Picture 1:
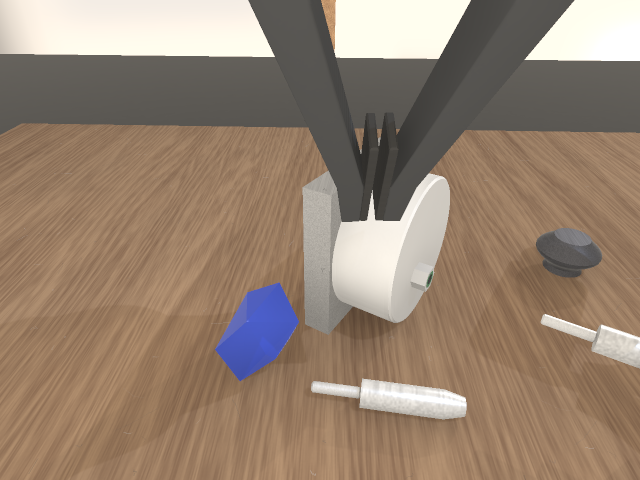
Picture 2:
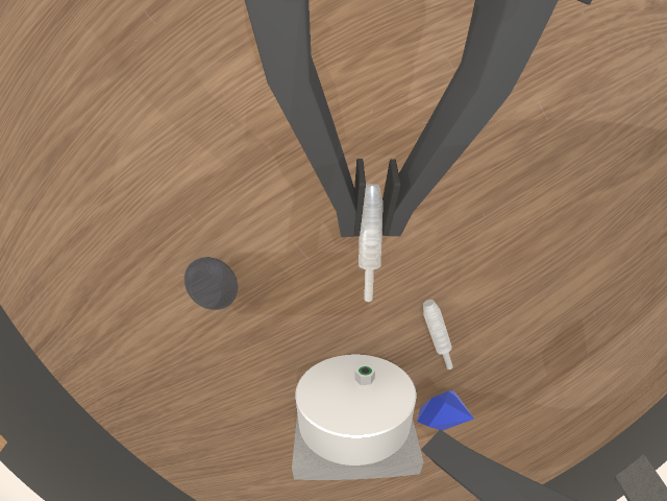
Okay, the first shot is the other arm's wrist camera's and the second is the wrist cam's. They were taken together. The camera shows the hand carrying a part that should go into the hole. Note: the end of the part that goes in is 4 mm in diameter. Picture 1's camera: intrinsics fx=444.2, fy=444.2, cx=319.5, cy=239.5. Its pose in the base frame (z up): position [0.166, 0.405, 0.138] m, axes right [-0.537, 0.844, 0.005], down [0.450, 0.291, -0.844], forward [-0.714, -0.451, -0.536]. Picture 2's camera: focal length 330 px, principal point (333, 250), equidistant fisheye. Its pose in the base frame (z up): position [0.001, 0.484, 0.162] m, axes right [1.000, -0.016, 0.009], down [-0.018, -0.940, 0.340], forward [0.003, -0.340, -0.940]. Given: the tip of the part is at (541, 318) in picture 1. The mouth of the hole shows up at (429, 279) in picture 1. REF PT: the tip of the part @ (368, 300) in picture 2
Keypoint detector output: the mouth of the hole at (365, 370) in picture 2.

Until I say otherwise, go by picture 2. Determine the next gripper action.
It's lined up and straight, so slide it straight in.
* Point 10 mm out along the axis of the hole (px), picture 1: (453, 287)
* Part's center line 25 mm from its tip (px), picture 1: (619, 345)
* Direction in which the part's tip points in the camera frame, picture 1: [-0.84, -0.29, 0.45]
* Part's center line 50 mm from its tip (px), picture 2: (371, 195)
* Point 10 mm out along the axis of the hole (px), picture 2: (365, 356)
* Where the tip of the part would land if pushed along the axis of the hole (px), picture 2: (365, 370)
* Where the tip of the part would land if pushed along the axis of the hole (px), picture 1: (429, 279)
